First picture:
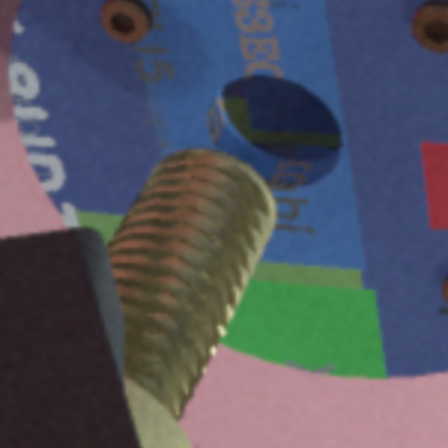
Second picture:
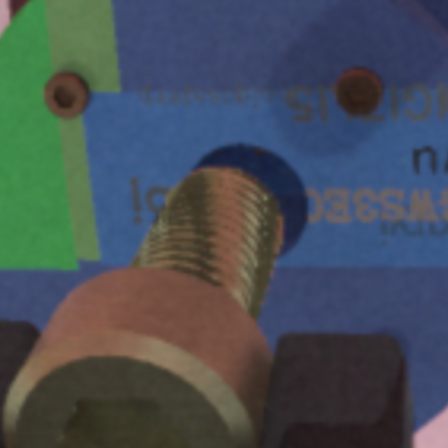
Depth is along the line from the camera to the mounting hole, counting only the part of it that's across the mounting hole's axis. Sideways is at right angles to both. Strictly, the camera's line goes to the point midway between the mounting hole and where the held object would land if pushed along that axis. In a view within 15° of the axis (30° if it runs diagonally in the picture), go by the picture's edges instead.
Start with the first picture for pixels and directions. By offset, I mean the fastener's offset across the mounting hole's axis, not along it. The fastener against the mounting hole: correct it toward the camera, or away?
toward the camera
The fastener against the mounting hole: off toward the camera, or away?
away
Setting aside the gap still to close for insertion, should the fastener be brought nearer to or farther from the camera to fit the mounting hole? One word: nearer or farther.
nearer
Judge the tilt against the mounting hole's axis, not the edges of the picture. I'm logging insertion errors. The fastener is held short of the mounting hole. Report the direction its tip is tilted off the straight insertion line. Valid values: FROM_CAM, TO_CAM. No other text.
FROM_CAM
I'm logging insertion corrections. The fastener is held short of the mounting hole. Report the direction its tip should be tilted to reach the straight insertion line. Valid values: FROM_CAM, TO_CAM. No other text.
TO_CAM
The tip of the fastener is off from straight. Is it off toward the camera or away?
away
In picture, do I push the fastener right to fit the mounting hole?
Yes
